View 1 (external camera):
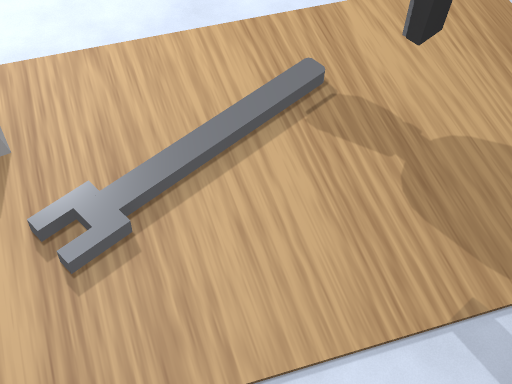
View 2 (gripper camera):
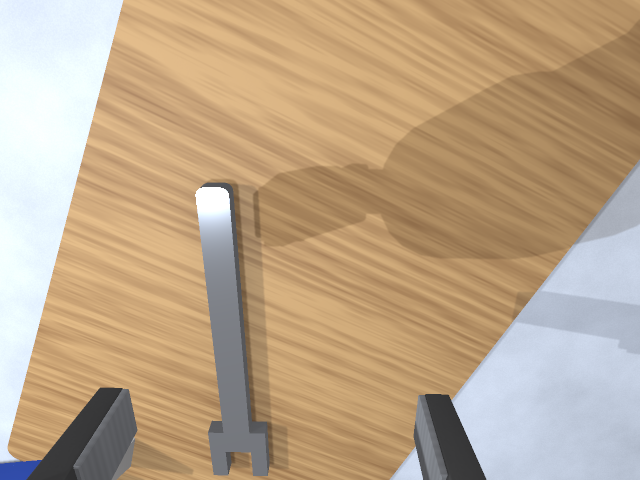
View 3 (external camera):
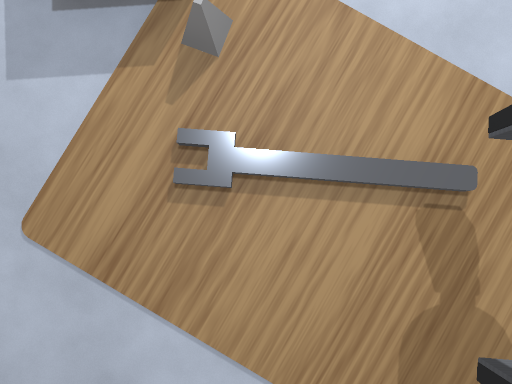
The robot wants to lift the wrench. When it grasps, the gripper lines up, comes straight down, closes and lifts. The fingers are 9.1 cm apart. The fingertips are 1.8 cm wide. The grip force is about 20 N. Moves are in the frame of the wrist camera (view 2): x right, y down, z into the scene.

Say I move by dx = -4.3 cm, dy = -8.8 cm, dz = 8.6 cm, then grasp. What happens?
It swings in the fingers, since they grip too far from its center of mass.

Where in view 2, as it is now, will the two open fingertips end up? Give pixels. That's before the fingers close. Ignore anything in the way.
[125, 177] and [297, 179]

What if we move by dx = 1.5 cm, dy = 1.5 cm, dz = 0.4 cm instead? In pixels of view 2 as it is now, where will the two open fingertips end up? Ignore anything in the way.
[183, 450] and [458, 457]

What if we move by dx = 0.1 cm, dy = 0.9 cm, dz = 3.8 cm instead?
[177, 394] and [397, 399]

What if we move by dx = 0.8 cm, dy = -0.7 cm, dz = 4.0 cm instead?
[196, 354] and [413, 358]

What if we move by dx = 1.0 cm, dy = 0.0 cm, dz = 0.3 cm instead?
[168, 406] and [445, 412]

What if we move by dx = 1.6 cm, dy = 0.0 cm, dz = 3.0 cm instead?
[208, 378] and [439, 383]
